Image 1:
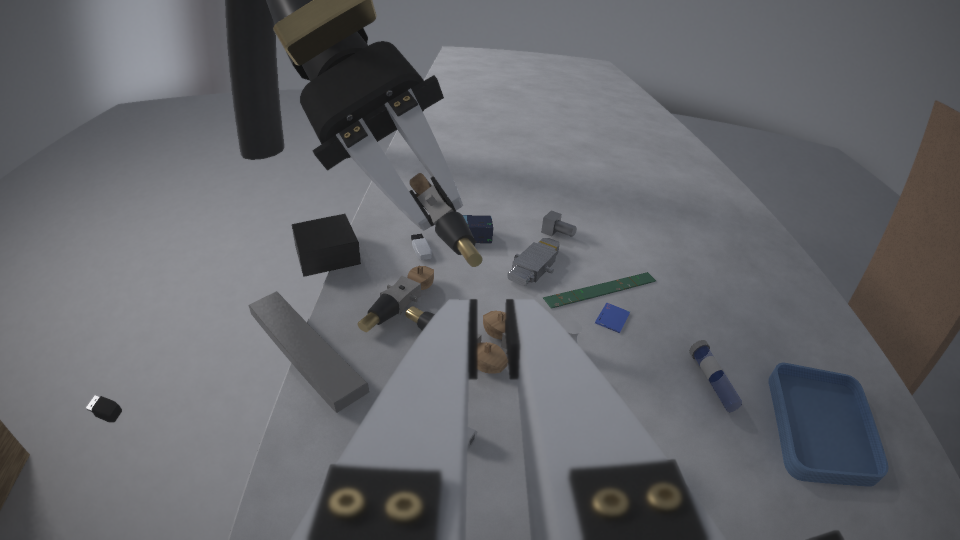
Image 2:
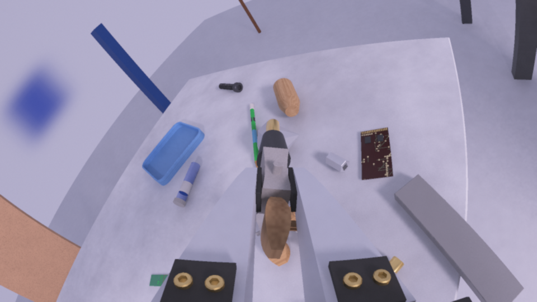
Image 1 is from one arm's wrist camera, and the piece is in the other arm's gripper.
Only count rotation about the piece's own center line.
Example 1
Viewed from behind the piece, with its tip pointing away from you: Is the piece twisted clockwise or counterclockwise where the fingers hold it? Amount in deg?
Clockwise, 7°

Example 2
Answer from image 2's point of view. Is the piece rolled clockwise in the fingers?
Yes
